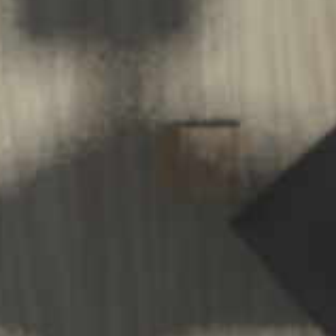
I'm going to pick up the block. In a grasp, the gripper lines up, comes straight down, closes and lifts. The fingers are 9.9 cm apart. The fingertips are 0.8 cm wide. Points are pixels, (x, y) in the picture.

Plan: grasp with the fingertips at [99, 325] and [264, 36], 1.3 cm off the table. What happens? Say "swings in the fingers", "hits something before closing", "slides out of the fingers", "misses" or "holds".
holds
